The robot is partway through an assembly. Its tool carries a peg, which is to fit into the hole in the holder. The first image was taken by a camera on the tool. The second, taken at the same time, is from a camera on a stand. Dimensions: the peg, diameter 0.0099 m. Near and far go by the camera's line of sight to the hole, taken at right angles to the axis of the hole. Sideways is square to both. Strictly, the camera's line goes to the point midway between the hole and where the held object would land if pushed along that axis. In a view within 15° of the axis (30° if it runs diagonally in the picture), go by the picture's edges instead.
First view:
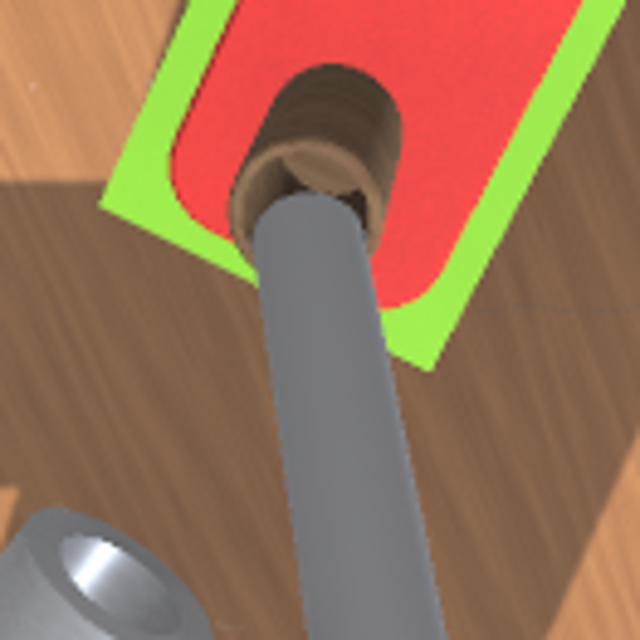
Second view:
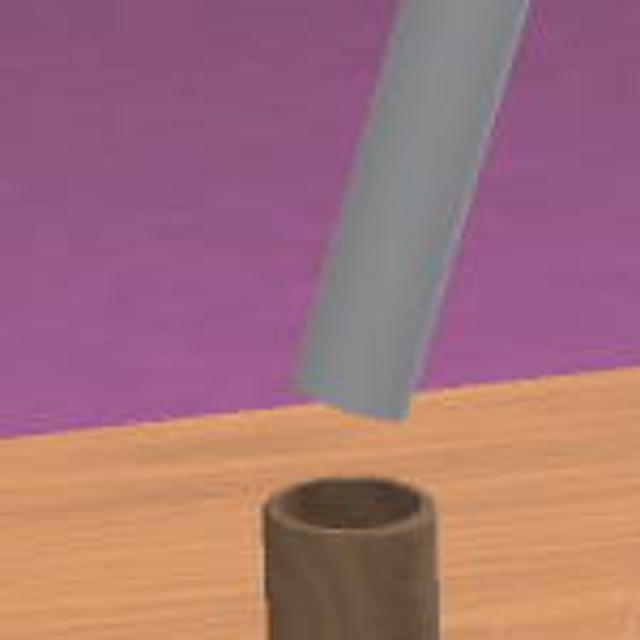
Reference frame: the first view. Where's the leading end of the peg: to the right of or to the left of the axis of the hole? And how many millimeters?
1.0 mm right
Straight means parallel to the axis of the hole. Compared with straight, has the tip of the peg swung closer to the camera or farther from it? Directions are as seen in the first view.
closer
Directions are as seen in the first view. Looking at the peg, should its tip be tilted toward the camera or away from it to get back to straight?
away
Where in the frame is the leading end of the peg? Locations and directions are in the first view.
x=308, y=241
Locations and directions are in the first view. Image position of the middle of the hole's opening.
x=305, y=216
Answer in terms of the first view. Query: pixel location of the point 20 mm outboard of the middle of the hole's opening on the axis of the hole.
x=284, y=276
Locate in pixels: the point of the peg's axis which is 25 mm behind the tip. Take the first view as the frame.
x=336, y=406
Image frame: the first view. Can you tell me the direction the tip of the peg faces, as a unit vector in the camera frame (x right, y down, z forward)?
[-0.16, -0.68, 0.71]
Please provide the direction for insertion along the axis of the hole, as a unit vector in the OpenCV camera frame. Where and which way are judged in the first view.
[0.00, -0.45, 0.90]
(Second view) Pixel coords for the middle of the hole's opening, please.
x=349, y=503
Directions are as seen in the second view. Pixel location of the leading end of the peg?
x=348, y=401
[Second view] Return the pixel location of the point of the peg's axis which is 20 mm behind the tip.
x=416, y=168
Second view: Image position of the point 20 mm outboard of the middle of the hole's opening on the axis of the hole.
x=343, y=271
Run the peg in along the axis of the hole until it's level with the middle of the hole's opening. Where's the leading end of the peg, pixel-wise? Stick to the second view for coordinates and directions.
x=350, y=499
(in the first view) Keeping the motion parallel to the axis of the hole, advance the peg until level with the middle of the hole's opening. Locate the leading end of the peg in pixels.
x=316, y=217
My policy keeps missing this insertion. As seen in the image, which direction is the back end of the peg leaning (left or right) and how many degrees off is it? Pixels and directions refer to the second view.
Right, 17.6 degrees
